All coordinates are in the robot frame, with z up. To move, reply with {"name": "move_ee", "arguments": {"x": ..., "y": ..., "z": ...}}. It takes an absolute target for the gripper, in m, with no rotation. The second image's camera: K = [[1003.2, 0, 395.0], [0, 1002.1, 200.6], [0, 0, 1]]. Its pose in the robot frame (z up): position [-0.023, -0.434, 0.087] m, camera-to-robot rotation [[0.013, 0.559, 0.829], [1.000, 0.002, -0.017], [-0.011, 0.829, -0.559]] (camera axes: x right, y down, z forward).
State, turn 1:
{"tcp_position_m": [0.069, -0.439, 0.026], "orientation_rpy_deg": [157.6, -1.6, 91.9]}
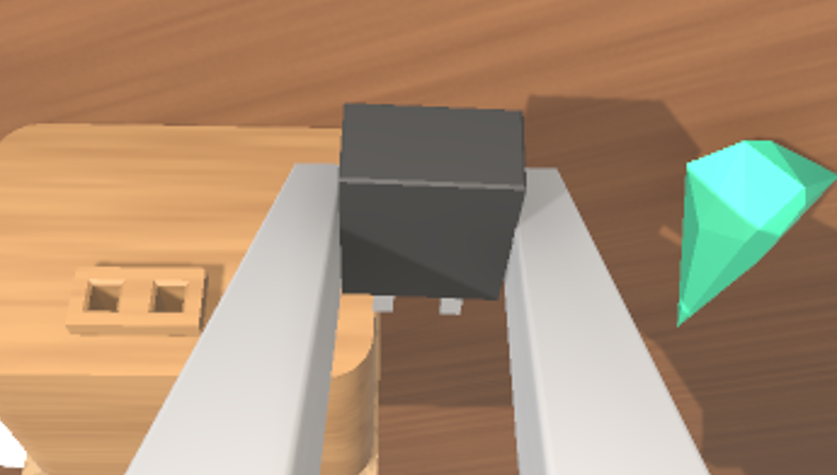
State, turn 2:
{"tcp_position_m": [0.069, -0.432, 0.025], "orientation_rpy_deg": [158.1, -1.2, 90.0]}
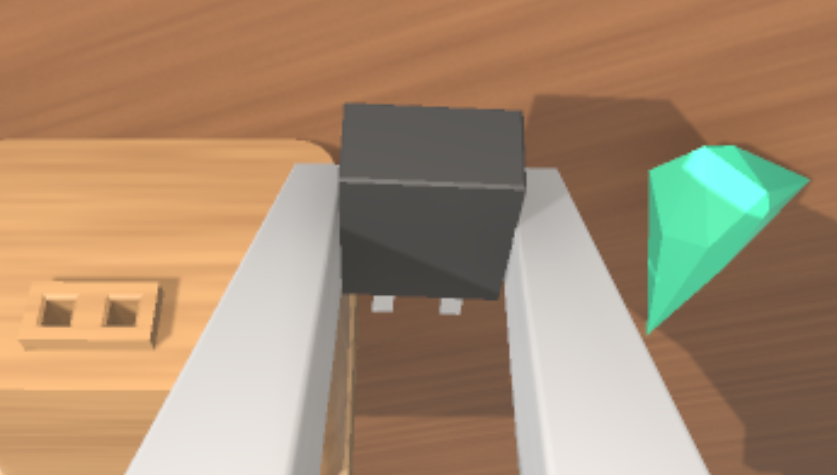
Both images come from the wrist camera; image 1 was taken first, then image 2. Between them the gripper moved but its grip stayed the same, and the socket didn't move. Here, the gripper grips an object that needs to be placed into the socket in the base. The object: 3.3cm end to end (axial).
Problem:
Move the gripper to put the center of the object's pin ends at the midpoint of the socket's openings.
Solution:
{"name": "move_ee", "arguments": {"x": 0.071, "y": -0.472, "z": 0.025}}
